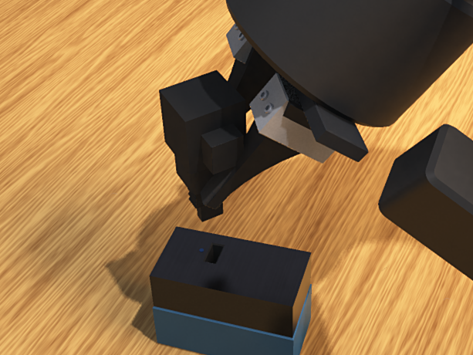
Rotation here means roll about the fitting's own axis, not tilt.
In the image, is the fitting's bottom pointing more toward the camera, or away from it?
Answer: Away

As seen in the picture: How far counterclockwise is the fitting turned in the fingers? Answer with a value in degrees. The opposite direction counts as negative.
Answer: +18
